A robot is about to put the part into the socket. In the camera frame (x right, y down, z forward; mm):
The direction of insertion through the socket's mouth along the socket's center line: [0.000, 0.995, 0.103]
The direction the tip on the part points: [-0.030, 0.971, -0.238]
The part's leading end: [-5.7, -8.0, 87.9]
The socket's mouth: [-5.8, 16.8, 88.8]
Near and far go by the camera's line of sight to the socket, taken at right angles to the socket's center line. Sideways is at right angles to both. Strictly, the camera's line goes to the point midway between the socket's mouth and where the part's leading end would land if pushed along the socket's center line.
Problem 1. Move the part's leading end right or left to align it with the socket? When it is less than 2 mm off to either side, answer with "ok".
ok

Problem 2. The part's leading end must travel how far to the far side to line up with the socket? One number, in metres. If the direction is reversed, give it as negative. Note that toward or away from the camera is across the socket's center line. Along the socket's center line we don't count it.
-0.0016

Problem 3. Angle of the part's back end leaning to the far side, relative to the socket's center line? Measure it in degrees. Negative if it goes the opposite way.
20

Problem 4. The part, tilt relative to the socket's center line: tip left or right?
left
